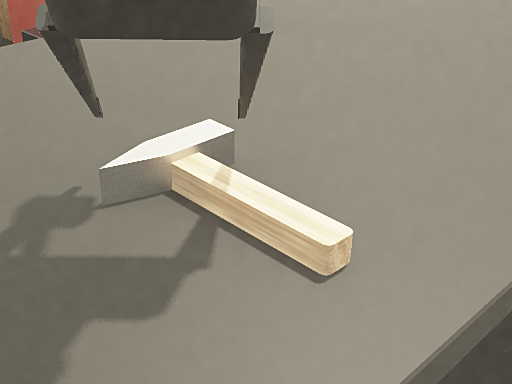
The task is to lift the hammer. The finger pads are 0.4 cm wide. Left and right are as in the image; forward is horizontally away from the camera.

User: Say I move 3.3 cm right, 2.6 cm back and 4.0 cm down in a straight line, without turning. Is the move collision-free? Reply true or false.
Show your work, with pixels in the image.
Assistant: Path of the gripper's tip: [170, 116] to [212, 179]
Height above the table: 5.4 cm to 1.4 cm
After 3.4 cm, a finger hits the hammer at [126, 153].
Answer: false
